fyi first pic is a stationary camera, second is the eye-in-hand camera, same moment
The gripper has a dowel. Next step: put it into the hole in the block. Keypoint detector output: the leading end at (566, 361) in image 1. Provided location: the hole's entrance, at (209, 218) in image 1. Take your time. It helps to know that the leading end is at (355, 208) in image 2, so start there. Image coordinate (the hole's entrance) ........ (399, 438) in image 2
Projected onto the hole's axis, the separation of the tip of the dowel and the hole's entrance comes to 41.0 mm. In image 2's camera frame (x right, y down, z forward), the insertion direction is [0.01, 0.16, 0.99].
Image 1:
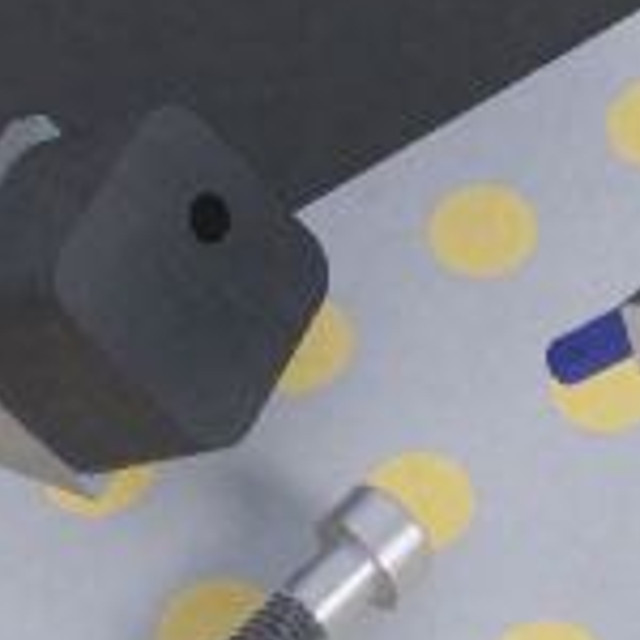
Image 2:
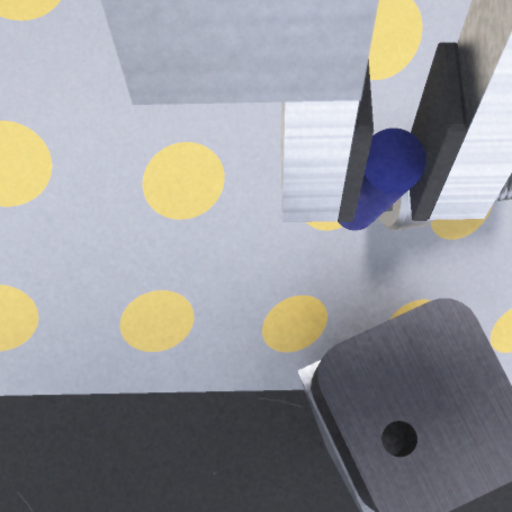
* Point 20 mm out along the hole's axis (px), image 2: (419, 438)
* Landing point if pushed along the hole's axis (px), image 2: (333, 272)
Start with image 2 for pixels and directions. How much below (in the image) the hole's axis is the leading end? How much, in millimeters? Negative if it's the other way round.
-33
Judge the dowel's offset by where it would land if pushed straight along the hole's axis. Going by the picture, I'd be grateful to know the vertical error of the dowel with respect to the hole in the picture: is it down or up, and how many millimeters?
Up, 33 mm
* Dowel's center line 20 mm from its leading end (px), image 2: (373, 185)
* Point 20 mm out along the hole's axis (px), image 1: (303, 194)
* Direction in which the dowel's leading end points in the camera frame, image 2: [0.01, -0.01, 1.00]
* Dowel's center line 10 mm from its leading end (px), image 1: (611, 338)
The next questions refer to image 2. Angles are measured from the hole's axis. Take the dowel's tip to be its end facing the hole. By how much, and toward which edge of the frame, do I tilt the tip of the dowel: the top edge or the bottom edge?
10° toward the bottom edge
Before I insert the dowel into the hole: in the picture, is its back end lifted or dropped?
Dropped
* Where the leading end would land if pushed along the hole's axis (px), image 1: (365, 401)
